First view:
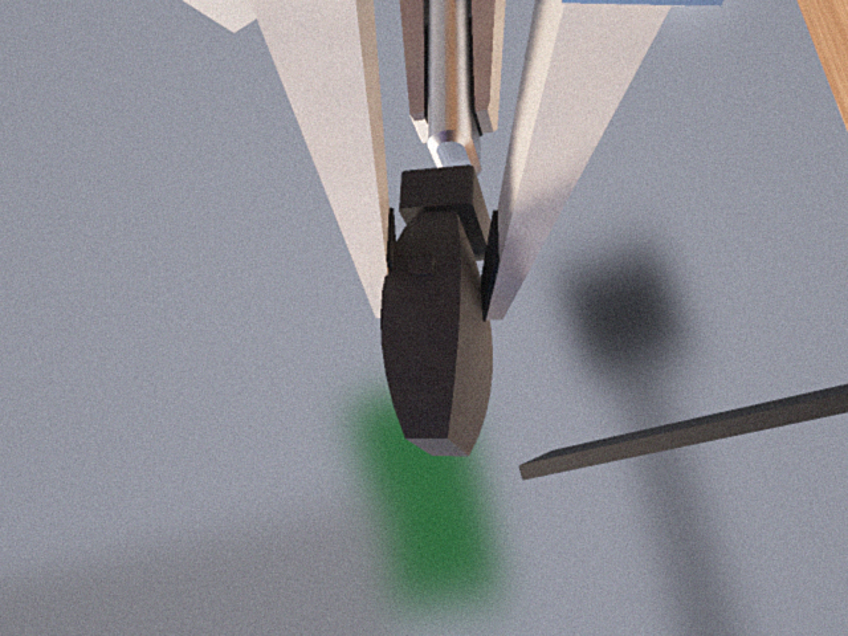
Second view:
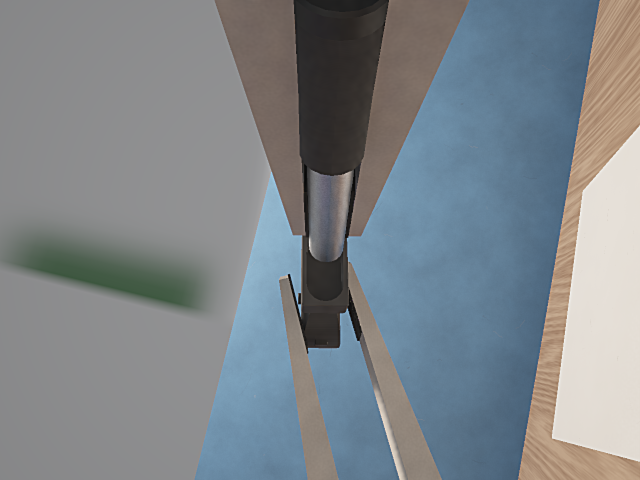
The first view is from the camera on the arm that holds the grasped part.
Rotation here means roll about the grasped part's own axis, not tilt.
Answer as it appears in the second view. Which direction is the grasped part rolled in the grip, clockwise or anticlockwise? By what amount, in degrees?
13.9° clockwise
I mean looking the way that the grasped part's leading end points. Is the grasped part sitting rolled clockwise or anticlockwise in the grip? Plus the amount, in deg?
13.9° anticlockwise
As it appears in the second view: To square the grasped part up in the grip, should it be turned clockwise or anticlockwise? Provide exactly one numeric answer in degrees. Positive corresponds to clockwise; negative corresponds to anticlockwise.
-13.9
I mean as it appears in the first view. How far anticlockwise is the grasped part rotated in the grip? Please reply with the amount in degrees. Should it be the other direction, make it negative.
13.9
